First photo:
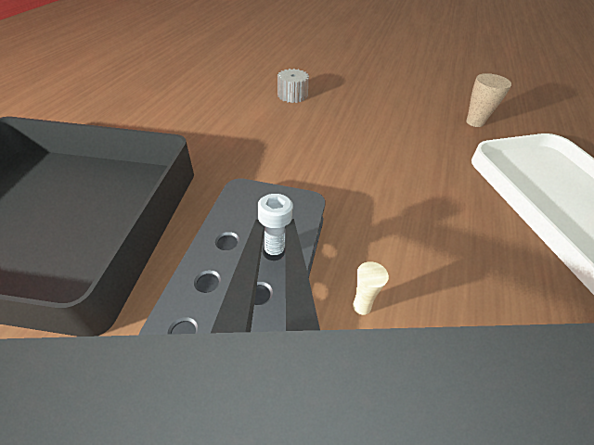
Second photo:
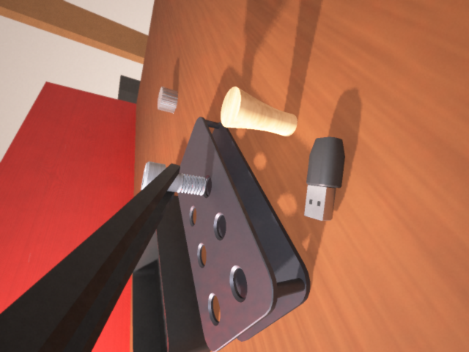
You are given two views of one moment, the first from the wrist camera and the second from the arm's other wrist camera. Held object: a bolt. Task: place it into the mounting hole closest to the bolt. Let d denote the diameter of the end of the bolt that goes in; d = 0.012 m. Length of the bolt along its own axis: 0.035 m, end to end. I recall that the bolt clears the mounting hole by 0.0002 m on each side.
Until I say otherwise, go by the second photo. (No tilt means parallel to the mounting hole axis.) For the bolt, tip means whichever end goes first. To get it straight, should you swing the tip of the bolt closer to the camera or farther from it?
farther
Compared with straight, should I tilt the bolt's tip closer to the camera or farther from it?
Farther from the camera.
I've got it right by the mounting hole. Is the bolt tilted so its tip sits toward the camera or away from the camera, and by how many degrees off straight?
Tip toward the camera, 4°
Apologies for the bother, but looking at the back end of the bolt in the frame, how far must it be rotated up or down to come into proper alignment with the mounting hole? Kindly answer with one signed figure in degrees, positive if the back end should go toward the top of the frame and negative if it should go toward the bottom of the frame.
-4°
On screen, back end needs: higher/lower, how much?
Lower, 4°
